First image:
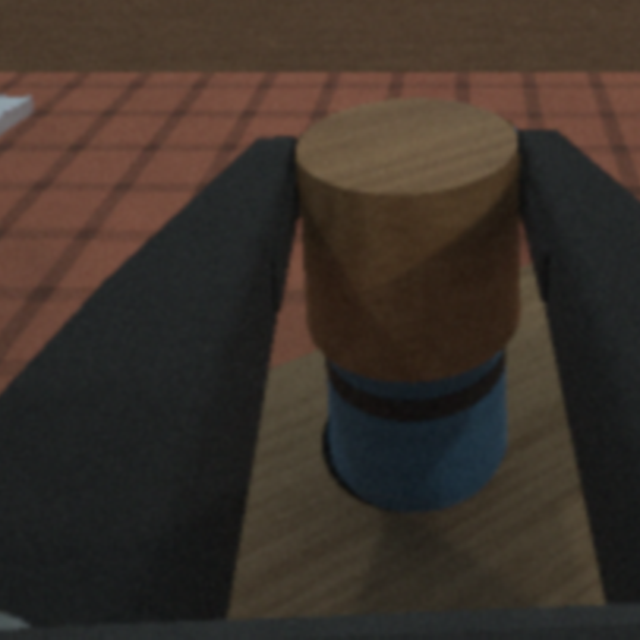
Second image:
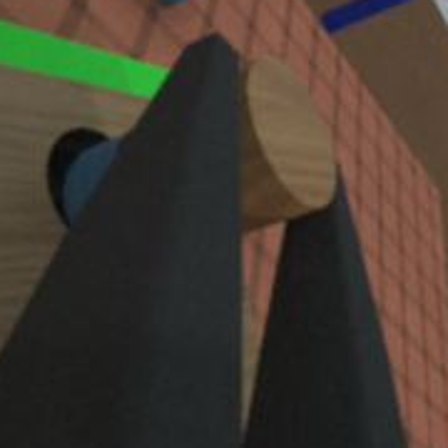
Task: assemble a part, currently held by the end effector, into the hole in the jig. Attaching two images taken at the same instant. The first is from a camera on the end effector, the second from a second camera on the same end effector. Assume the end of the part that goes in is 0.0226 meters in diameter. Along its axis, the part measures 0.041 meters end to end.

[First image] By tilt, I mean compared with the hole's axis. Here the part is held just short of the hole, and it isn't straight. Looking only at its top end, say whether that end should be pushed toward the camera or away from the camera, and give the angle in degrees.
Toward the camera, 2°

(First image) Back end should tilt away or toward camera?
toward

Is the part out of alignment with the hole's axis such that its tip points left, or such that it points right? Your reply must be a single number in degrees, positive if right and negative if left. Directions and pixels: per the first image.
1

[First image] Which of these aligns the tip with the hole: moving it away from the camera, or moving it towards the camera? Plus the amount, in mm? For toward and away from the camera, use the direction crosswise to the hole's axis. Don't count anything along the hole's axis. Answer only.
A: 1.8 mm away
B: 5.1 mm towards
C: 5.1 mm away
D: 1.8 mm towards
C
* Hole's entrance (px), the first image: x=410, y=433
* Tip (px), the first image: x=419, y=441
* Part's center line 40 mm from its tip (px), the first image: x=407, y=145
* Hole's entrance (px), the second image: x=97, y=187
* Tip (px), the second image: x=109, y=207
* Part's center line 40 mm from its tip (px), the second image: x=292, y=131
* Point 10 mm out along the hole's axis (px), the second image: x=138, y=171
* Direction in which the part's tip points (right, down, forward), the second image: [-0.87, 0.35, 0.34]
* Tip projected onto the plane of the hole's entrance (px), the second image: x=96, y=212
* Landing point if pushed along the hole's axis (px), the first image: x=419, y=464
